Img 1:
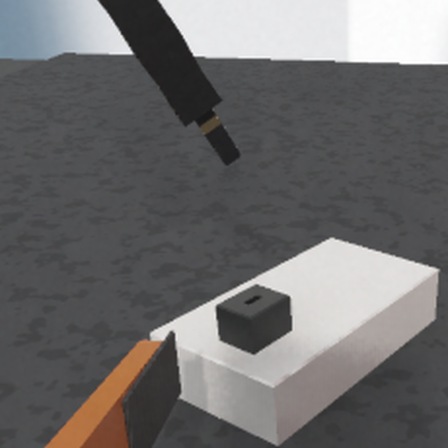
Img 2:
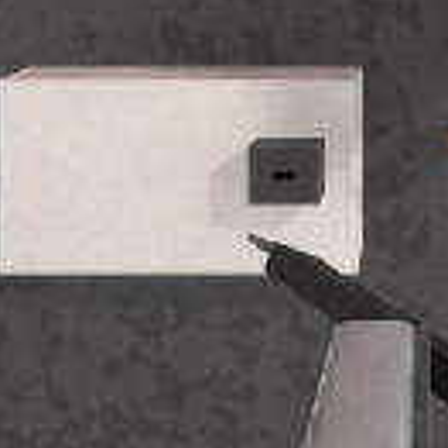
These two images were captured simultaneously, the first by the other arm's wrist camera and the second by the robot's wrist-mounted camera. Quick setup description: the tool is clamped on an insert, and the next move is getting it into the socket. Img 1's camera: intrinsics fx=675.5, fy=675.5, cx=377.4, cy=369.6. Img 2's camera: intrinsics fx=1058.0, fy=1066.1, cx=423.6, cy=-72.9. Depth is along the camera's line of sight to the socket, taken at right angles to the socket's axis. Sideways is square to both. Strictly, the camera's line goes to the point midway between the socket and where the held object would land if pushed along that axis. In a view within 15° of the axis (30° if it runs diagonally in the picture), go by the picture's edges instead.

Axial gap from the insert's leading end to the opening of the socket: 2.96 cm
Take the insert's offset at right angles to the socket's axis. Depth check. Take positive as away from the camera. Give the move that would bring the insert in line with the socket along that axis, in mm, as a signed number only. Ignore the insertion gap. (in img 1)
-1.6
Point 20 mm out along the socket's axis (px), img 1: (245, 210)
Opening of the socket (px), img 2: (283, 176)
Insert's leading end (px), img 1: (233, 160)
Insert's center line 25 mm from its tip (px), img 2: (332, 292)
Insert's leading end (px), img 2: (256, 239)
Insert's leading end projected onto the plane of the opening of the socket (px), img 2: (282, 188)
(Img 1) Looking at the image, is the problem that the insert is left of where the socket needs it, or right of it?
It's left of it.
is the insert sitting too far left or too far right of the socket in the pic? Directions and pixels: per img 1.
too far left
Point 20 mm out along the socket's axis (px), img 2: (266, 207)
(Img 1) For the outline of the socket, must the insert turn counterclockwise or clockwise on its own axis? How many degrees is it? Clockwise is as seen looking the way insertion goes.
Hard to tell from this view: somewhere between 4 degrees clockwise and 34 degrees counterclockwise. A closer look or another angle would help.
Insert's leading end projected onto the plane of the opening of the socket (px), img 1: (246, 296)
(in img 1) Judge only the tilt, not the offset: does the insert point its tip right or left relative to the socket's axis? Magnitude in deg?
23 degrees right
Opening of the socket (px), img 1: (253, 299)
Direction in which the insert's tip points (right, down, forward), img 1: [0.29, 0.47, 0.83]
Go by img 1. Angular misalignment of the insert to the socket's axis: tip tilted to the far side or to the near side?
Far side
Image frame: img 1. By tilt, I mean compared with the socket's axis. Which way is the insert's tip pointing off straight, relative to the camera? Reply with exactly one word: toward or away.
away
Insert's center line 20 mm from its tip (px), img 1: (177, 74)
